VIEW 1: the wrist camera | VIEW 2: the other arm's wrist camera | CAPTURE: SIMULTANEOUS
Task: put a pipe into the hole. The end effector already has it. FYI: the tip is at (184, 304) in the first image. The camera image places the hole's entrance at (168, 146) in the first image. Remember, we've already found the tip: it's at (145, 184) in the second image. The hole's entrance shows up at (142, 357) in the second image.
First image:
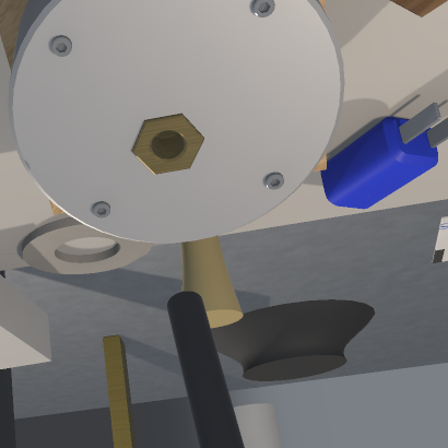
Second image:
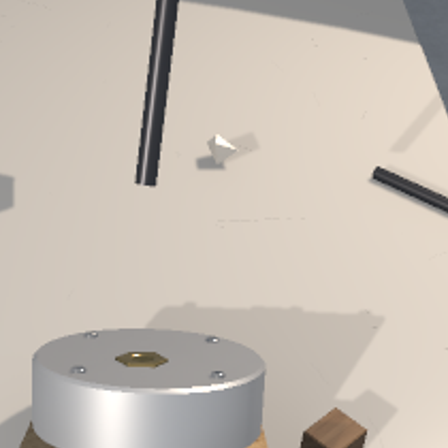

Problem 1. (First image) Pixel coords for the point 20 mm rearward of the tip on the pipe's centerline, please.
(205, 383)
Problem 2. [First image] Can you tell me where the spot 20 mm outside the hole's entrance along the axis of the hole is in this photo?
(174, 194)
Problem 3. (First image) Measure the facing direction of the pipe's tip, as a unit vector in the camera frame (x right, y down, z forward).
[-0.08, -0.66, 0.74]
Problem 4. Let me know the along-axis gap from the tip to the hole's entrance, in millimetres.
57.7 mm
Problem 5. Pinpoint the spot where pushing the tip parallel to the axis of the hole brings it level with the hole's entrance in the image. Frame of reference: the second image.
(140, 356)
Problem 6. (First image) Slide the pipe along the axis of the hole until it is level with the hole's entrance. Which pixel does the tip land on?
(164, 141)
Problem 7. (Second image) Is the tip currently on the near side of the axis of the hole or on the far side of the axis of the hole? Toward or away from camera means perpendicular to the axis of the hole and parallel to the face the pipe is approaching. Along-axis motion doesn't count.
far side
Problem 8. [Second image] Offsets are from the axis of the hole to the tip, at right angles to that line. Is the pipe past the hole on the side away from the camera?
Yes
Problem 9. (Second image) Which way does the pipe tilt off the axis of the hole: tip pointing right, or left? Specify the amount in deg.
left, 5.1°
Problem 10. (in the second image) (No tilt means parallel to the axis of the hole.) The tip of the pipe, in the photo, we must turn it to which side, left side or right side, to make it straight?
right
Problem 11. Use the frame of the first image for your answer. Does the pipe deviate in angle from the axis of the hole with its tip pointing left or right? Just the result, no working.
left
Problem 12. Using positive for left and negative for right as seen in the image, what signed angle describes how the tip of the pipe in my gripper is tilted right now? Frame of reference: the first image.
5.2°
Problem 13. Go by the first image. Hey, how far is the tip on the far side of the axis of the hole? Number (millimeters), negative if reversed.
-1.4
